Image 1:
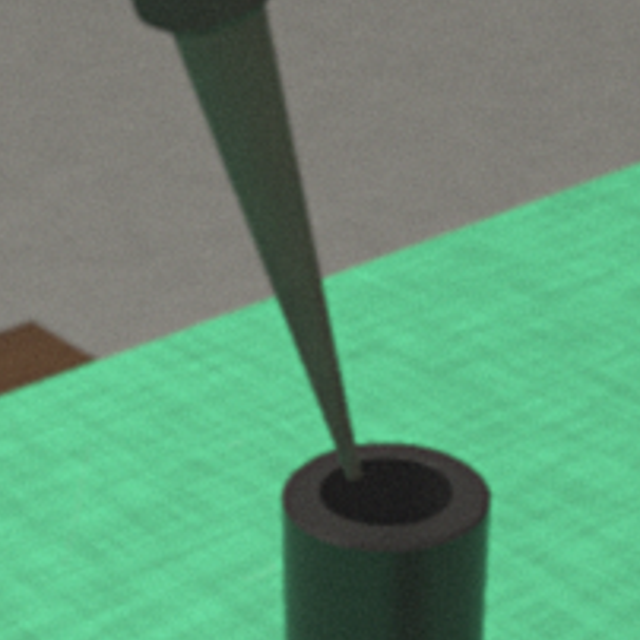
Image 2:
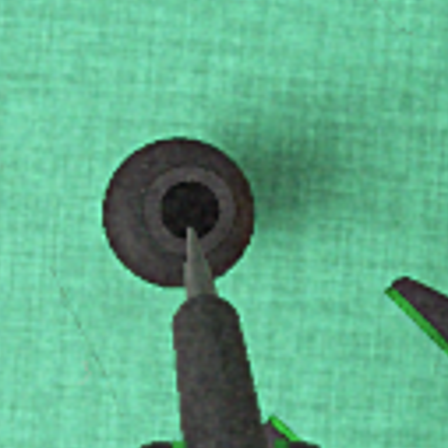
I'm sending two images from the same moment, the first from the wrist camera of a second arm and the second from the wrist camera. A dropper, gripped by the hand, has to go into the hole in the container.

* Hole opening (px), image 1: x=386, y=491
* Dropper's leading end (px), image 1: x=354, y=474
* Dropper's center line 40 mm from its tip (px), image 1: x=230, y=58
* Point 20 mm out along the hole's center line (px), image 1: x=389, y=274
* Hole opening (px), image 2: x=189, y=210
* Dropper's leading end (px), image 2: x=191, y=231
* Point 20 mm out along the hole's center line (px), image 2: x=195, y=209
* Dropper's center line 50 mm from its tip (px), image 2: x=208, y=337
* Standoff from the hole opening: 3.3 mm
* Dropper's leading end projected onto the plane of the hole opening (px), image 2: x=190, y=231
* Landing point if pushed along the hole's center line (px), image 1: x=354, y=508
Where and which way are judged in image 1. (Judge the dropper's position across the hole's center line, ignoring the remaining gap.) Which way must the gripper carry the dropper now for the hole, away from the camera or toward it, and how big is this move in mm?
Away from the camera, 2.9 mm.
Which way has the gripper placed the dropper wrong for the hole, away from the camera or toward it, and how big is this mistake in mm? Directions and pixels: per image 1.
Toward the camera, 2.9 mm.
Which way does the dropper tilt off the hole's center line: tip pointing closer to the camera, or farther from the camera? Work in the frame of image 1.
Farther
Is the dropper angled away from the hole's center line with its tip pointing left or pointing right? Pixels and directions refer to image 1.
Right
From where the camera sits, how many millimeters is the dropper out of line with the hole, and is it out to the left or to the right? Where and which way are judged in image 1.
2.7 mm, to the left
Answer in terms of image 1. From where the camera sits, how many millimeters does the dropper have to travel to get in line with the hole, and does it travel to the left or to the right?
2.7 mm, to the right
